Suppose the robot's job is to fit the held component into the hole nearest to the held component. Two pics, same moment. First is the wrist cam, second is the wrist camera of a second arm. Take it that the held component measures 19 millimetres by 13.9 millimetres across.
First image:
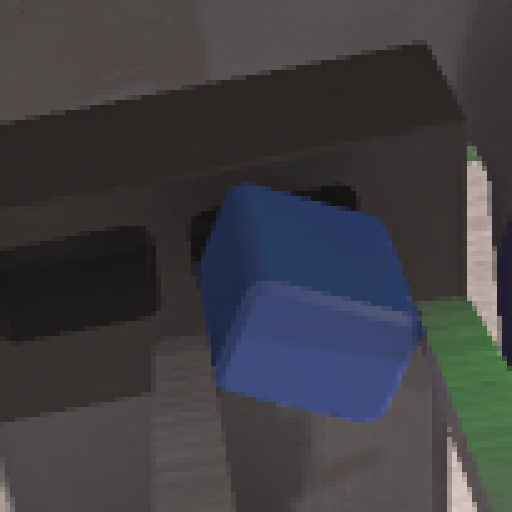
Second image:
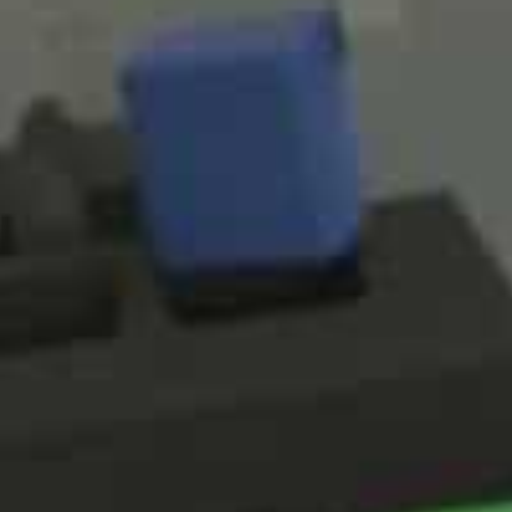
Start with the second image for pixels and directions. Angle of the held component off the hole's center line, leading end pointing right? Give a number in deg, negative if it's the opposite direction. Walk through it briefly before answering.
Leading end at [264, 244]
20 mm back along its center line: [225, 51]
If it were straight, that would be at [247, 59]
The difference has a component of 21.2 px left
At about 10.67 px/mm, that's 21.2 / 10.67 = 2.0 mm
Its rear end leans asin(2.0 / 20) = 6° that way, so its leading end points right
Answer: 6

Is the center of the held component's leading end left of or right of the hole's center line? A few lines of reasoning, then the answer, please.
Leading end at [264, 244], hole at [258, 277]
Gap along the axis ≈ 2.7 mm
Pushed straight in, it lands at [266, 267]
Its miss has a component of 8.7 px right
Scale that way ≈ 10.19 px/mm
Offset = 8.7 / 10.19 = 0.9 mm
Answer: Right

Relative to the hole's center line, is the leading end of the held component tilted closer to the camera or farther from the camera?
Closer

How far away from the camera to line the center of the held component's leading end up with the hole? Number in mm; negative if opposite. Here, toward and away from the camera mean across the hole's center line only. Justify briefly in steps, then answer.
The second image: leading end at [264, 244], hole at [258, 277]
The first image: leading end at [289, 247], hole at [276, 245]
Let g be the gap along the axis, d the offset away from the second image's camera, and s the offset to the right in the second image
s ≈ 0.9 mm
In the second image it looks 3.3 mm out along the axis: 0.86 g + 0.5 d = 3.3
In the first image it looks 0.7 mm out along the axis: 0.68 g - 0.7 d + 0.22 s = 0.7
Solving: g = 2.7 mm, d = 1.9 mm
Answer: -1.9

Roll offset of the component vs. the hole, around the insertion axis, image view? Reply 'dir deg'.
cw 26

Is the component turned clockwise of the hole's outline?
Yes.

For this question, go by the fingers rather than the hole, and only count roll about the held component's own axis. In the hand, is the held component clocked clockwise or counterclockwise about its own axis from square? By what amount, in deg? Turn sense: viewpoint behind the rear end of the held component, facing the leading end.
Clockwise, 26°

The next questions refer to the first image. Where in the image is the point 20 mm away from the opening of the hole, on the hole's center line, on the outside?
[317, 367]

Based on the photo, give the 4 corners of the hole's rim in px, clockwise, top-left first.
[185, 213], [357, 179], [362, 275], [198, 307]

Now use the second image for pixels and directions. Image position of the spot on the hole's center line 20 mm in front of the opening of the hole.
[241, 94]

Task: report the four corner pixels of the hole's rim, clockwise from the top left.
[151, 257], [340, 228], [375, 299], [170, 330]

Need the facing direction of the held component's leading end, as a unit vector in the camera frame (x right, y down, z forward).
[0.24, 0.93, 0.27]

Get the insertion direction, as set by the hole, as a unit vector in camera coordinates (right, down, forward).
[0.16, 0.88, 0.44]

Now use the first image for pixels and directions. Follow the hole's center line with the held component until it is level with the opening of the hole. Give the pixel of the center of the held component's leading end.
[284, 232]
